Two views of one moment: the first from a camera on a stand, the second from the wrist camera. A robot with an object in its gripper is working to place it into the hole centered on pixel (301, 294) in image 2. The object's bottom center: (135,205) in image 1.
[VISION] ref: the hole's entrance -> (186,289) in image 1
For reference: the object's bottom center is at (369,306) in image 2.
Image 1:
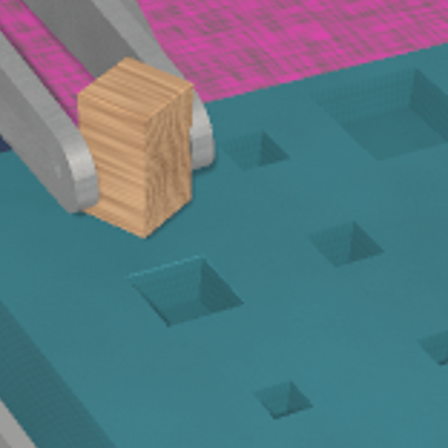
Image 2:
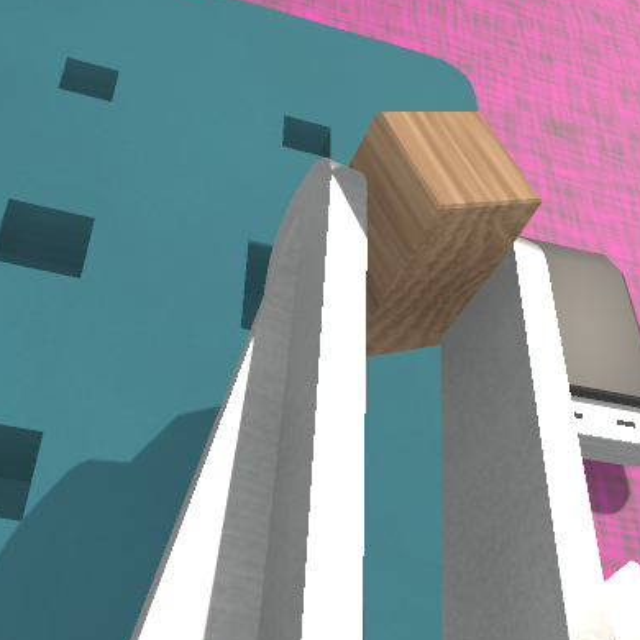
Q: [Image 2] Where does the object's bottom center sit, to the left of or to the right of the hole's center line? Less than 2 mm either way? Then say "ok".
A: right

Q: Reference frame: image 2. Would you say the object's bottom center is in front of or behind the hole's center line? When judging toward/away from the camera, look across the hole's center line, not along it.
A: in front

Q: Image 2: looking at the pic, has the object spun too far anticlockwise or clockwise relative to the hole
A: anticlockwise

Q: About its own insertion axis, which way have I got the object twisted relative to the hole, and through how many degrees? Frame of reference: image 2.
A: Counterclockwise, through 26.0 degrees.

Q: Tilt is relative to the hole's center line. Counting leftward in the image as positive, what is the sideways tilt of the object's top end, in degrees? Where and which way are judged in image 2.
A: -2.8°

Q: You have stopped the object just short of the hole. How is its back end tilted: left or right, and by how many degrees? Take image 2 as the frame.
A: Right, 2.8°

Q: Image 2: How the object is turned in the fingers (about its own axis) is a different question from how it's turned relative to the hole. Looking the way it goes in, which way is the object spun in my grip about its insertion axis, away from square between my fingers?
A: Counterclockwise

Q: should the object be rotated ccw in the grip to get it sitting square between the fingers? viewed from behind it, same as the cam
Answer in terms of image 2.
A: no
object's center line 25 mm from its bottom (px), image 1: (136,104)
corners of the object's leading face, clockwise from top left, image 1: (79,210), (126,172), (190,200), (144,239)
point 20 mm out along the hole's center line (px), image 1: (192,210)
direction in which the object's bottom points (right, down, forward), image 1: [-0.06, 0.79, 0.61]
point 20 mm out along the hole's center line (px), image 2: (343,202)
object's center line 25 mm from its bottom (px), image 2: (446,178)
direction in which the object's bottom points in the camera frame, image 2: [-0.40, 0.68, 0.61]
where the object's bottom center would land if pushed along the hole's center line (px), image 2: (336,369)
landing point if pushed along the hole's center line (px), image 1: (131,261)

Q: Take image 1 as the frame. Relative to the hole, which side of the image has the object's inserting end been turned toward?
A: Right

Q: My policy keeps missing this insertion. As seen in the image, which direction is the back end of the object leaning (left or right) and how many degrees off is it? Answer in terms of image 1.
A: Left, 2.5 degrees
